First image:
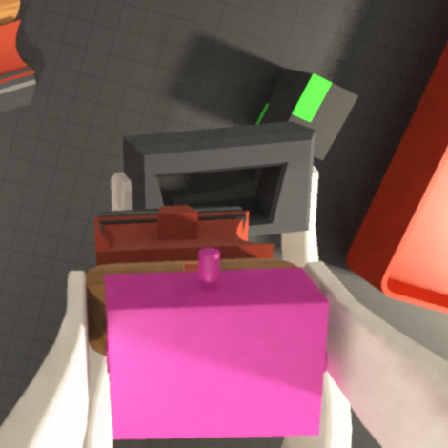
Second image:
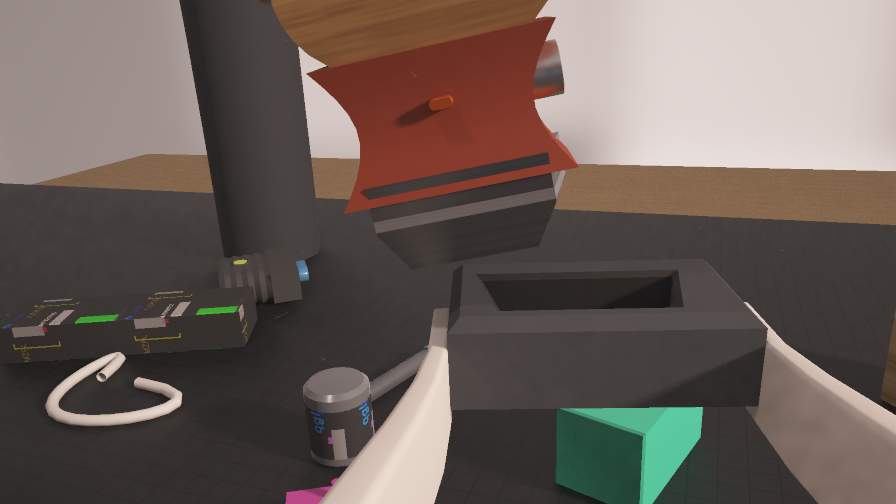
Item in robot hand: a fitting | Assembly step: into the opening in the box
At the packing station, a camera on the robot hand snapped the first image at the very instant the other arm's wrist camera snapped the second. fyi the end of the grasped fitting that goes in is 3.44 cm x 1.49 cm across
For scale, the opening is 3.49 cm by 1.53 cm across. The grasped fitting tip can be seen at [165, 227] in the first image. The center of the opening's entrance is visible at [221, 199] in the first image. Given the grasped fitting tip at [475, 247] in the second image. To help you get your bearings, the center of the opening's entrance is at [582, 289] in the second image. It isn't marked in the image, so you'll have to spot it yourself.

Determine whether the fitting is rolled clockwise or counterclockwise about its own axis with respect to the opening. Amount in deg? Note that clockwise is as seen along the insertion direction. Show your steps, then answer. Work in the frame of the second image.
Across its tip, its midline runs from [404, 260] to [547, 233]
Matched to the opening, that would run from [404, 260] to [547, 233]
So it's rolled about 0°
=> 0 deg

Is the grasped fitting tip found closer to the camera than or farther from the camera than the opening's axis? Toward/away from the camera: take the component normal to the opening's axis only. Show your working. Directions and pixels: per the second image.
The second image: tip at [475, 247], opening at [582, 289]
The first image: tip at [165, 227], opening at [221, 199]
Let g be the gap along the axis, d the offset away from the second image's camera, and s the offset to the right in the second image
s ≈ -18.1 mm
In the second image it looks 6.4 mm out along the axis: 0.93 g + 0.37 d + 0.03 s = 6.4
In the first image it looks 14.5 mm across the axis (down is positive): -0.79 d - 0.61 s = 14.5
Solving: g = 9.2 mm, d = -4.4 mm
=> Closer
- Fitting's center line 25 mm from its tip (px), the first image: [178, 266]
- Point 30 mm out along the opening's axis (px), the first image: [268, 236]
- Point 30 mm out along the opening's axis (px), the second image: [586, 115]
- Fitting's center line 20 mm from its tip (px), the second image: [450, 130]
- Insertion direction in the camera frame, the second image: [0.04, 0.94, 0.33]
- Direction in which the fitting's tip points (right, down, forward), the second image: [0.21, 0.92, 0.32]
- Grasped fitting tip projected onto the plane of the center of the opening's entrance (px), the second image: [476, 298]
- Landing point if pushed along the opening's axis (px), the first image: [155, 216]
